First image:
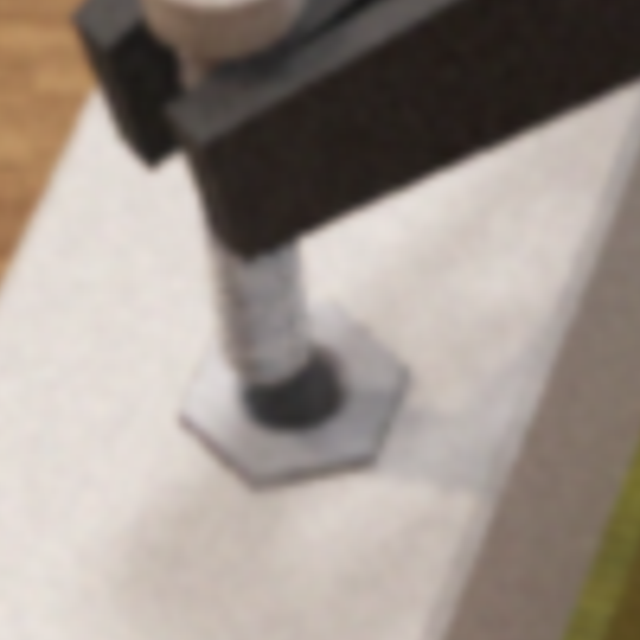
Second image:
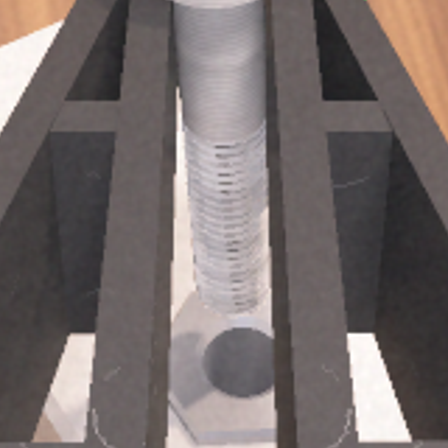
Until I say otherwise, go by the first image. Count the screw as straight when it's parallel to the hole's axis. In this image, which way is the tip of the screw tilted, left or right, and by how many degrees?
Left, 1.6 degrees

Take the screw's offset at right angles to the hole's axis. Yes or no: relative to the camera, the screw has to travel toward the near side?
No

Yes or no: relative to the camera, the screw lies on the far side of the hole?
No

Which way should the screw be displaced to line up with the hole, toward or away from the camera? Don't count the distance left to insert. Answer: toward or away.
away

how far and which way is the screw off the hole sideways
1.3 mm left
